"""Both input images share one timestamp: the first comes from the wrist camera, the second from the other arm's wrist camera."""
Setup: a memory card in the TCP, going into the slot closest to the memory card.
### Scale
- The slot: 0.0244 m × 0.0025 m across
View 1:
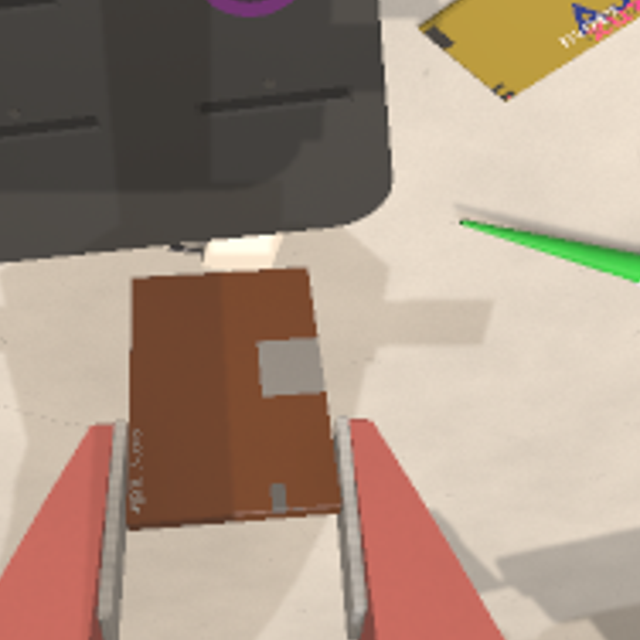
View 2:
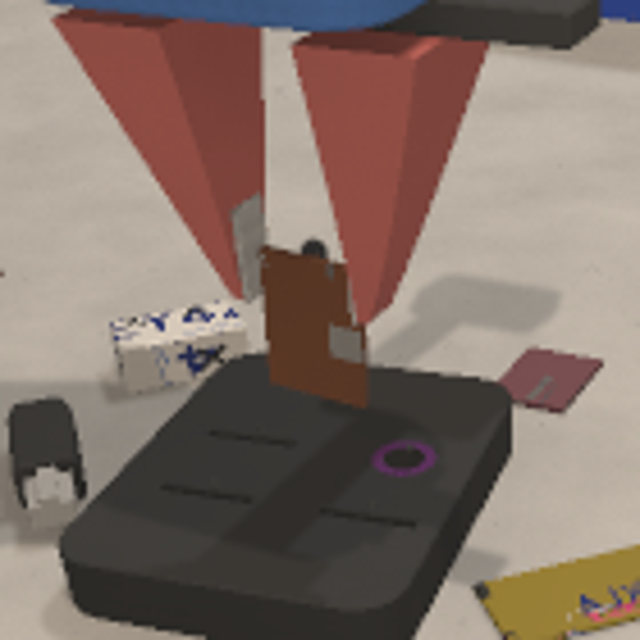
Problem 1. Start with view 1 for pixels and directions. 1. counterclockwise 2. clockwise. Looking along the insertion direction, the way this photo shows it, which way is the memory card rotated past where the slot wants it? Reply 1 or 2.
2

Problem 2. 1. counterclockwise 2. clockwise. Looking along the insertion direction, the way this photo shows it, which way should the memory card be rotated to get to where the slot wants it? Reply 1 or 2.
1

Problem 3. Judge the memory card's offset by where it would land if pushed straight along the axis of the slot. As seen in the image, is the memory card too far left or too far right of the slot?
Too far left

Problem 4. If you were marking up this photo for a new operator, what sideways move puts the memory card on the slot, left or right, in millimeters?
Right, 8.4 mm

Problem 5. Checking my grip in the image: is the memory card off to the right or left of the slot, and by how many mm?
Left, 8.4 mm

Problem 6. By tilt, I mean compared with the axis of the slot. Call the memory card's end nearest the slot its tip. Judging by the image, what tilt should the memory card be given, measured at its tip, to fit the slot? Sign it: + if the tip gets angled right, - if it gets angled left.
3°

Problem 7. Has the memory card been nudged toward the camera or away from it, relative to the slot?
Away from it

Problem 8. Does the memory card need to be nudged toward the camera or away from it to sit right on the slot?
Toward it

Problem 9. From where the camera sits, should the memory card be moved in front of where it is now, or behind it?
in front
